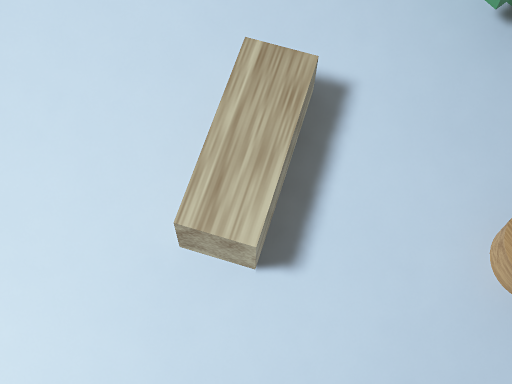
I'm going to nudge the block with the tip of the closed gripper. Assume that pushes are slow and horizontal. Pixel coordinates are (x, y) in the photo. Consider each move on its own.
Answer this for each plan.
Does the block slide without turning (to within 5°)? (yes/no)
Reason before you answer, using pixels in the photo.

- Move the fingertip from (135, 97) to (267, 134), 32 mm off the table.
Center of mass: (250, 150)
Looking along the push, its line passes 5 mm left of the center of mass.
Pushing on the left turns it clockwise.
Answer: no

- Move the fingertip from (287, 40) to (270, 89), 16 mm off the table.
Center of mass: (250, 150)
Looking along the push, its line passes 1 mm right of the center of mass.
That leaves almost no lever to turn it.
Answer: yes
